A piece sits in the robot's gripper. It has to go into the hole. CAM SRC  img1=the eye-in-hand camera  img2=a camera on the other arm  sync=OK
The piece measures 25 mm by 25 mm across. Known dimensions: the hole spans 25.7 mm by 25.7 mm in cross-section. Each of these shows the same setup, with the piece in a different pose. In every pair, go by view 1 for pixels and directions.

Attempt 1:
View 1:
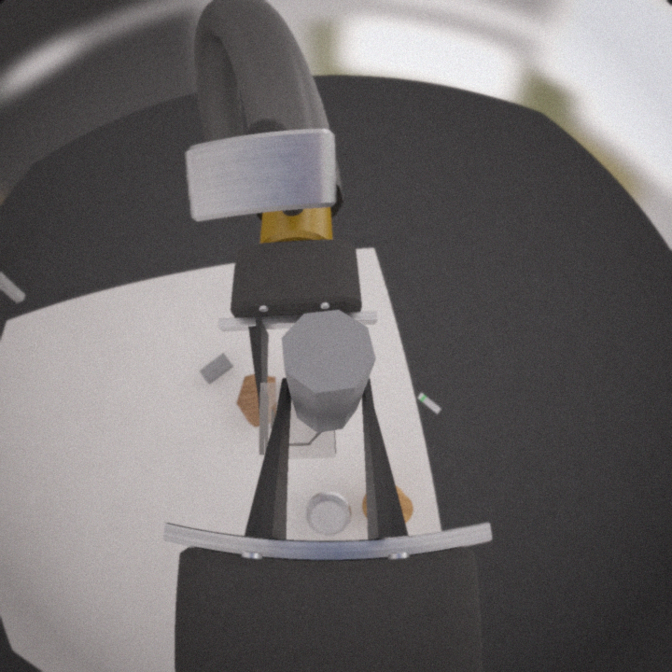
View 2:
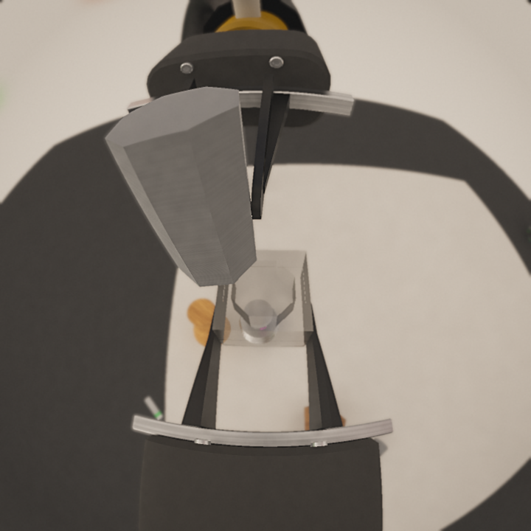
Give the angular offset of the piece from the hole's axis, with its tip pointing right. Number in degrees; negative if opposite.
-1
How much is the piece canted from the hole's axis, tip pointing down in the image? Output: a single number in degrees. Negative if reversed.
3
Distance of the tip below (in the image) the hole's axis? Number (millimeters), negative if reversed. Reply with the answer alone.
-1.4
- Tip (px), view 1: (325, 402)
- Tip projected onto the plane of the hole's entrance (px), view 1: (325, 415)

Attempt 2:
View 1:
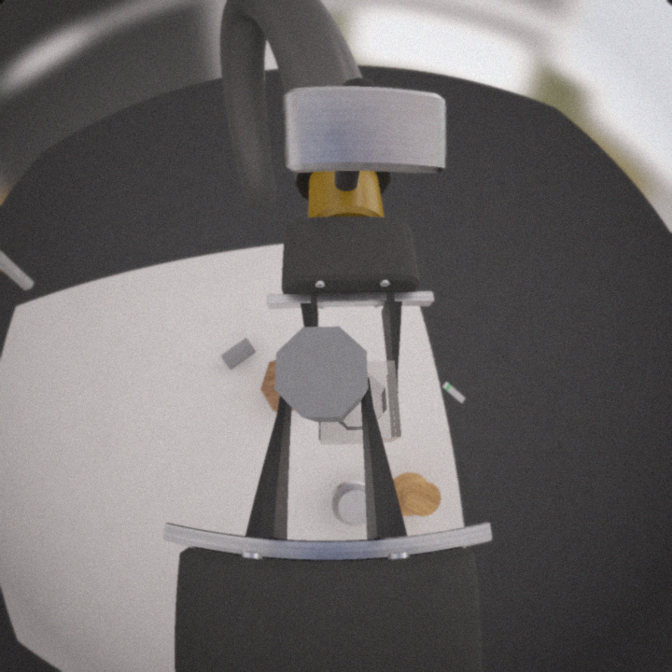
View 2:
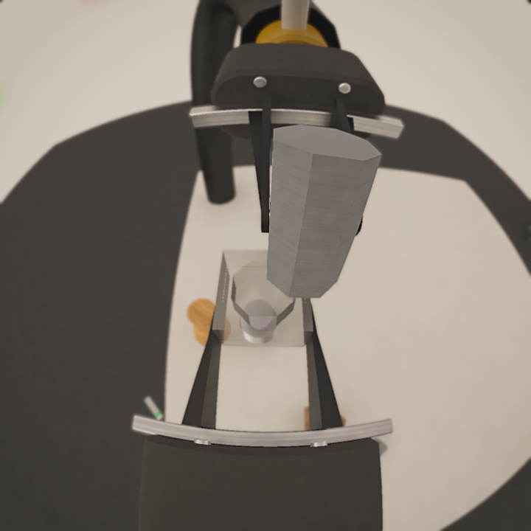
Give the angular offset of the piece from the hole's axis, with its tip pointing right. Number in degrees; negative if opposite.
2
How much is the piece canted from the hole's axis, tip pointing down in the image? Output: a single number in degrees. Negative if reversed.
-8
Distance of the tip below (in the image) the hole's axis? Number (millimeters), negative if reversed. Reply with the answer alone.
0.4
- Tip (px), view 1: (328, 392)
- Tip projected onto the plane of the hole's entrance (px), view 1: (329, 400)

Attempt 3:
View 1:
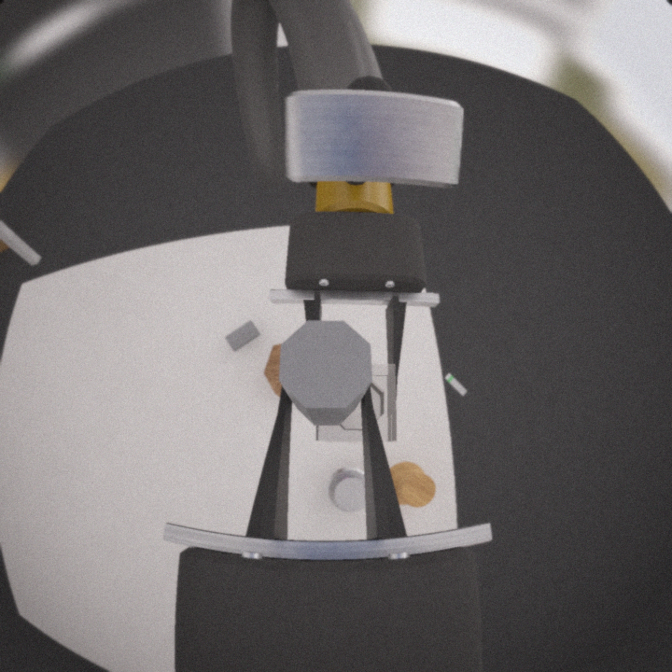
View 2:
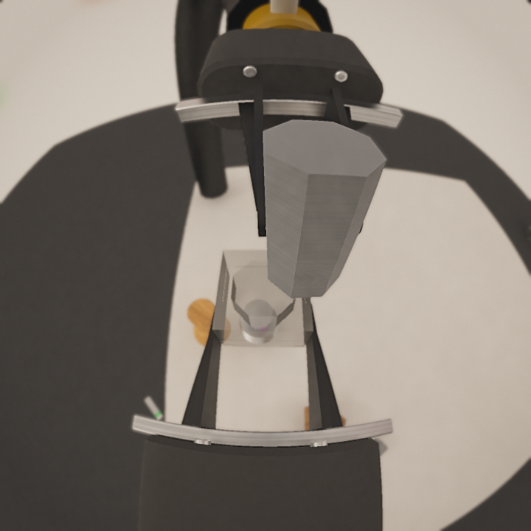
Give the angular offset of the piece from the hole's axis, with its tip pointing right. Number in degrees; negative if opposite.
-1
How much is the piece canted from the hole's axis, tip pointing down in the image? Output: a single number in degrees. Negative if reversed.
1
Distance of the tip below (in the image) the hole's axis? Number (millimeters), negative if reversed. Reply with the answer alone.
0.1
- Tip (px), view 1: (326, 396)
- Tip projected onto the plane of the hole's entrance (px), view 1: (327, 401)

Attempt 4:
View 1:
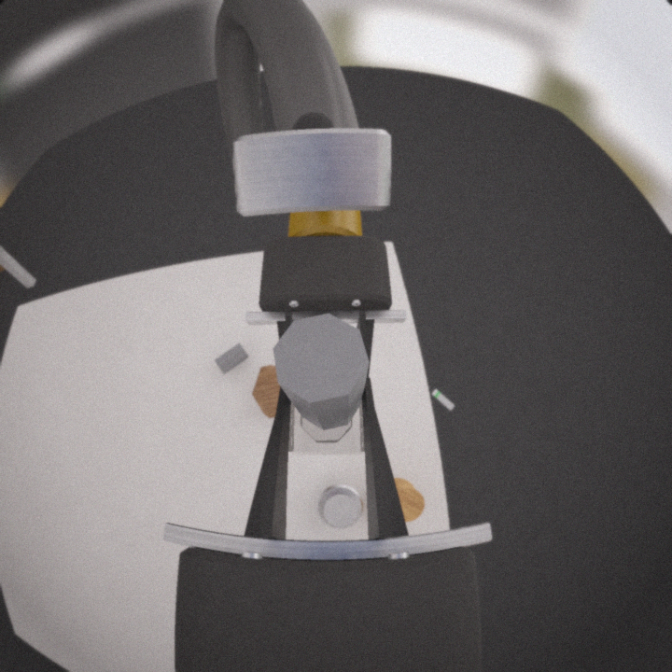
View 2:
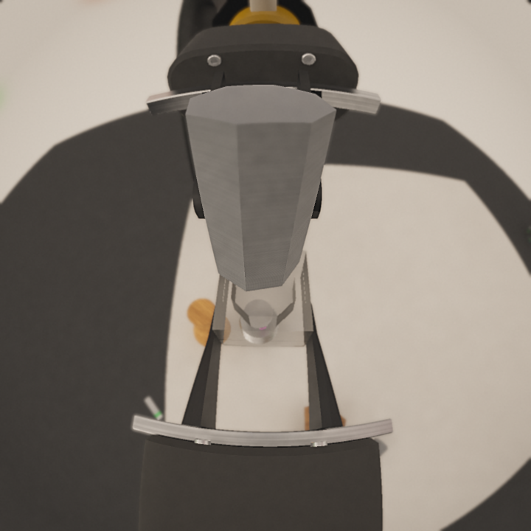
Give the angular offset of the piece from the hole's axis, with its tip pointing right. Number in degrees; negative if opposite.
3
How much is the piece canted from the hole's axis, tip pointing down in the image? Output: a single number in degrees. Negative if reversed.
1
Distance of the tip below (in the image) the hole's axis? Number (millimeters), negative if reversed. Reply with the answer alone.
-1.9
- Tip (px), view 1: (329, 399)
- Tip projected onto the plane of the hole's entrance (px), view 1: (329, 411)

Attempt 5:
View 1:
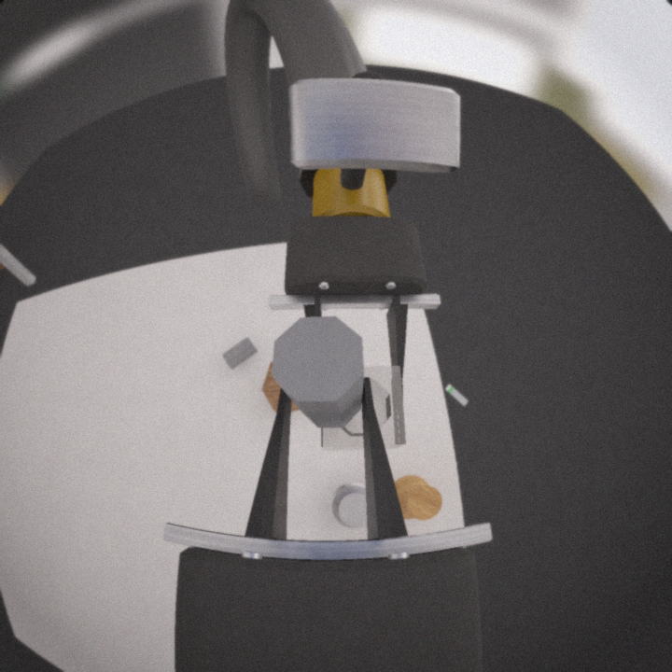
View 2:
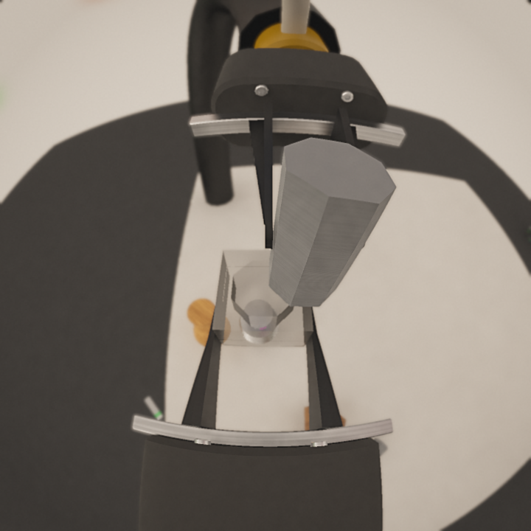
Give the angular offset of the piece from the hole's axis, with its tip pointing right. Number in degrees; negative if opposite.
4
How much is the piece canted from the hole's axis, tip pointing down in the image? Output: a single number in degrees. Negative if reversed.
0
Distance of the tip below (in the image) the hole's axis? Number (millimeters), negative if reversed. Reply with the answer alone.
-0.6
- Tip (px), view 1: (330, 398)
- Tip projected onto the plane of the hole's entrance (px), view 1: (330, 403)

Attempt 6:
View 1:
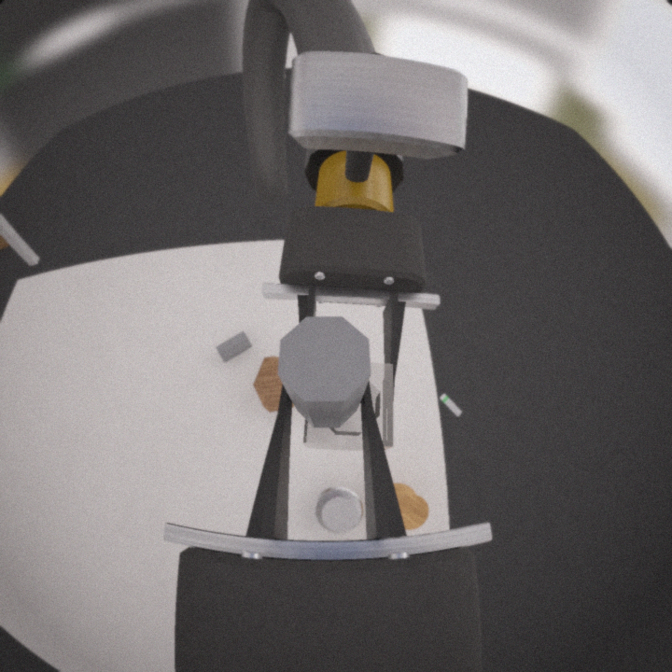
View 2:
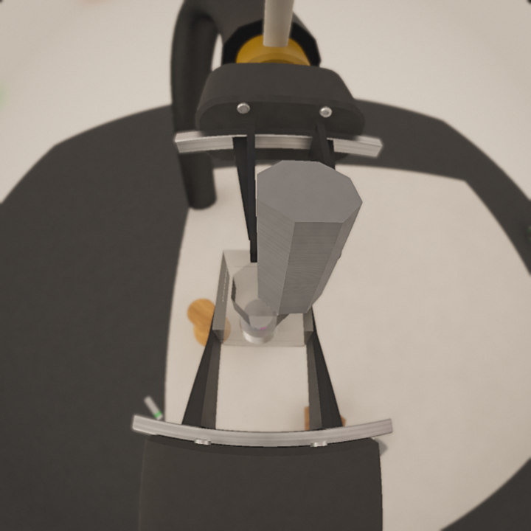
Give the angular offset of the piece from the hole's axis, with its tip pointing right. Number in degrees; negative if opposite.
2
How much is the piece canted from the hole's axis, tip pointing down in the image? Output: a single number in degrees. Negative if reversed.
-1
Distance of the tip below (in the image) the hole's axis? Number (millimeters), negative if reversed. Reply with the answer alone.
-0.8
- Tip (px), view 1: (327, 398)
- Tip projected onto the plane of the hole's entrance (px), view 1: (326, 400)
